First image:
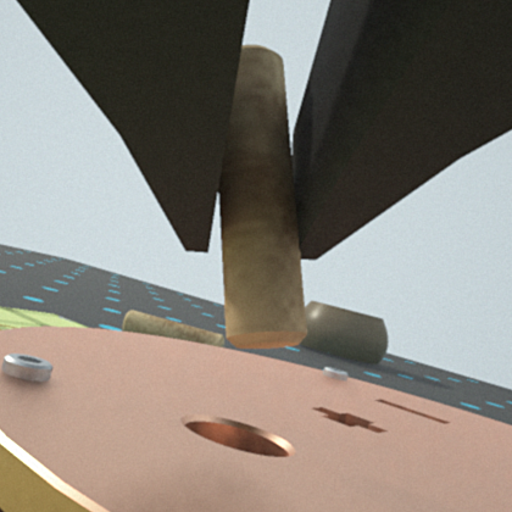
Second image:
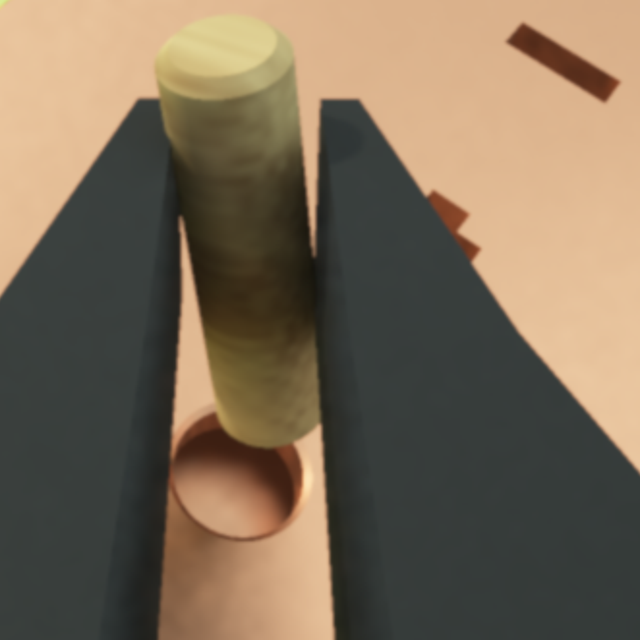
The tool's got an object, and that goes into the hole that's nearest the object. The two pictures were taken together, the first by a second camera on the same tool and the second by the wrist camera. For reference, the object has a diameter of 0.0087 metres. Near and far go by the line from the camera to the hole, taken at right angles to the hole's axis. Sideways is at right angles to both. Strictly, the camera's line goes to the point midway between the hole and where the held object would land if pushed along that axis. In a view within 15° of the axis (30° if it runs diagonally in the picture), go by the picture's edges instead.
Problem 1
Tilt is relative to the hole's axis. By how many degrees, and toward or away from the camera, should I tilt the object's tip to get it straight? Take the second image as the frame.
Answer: 6 degrees, away from the camera.
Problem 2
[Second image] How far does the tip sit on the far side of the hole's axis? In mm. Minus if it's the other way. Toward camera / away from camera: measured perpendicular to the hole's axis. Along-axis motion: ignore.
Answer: +1.0
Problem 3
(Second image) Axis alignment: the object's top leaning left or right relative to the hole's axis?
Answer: left
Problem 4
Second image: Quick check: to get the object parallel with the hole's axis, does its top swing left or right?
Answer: right
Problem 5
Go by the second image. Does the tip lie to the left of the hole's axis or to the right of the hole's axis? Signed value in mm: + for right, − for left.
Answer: +0.5
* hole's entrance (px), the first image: (237, 434)
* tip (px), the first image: (267, 345)
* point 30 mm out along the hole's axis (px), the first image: (305, 162)
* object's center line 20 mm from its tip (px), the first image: (255, 172)
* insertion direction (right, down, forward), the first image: [-0.25, 0.97, -0.05]
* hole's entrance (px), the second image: (239, 468)
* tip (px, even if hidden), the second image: (272, 409)
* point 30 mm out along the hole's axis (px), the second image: (321, 280)
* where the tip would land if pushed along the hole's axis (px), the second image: (249, 461)
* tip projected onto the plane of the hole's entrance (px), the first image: (245, 434)
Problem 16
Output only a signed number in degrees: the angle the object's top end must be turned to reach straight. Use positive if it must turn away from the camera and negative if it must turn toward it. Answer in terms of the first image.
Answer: -11
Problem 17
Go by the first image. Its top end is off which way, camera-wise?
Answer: Away from the camera.
